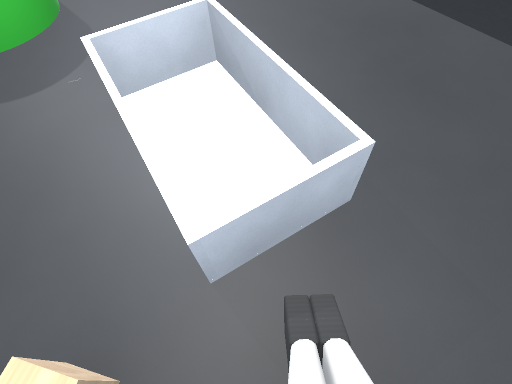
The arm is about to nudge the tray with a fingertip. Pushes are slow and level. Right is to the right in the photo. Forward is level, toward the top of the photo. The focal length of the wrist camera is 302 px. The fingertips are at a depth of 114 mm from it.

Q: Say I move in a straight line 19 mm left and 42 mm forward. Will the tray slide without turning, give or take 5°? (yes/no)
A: yes
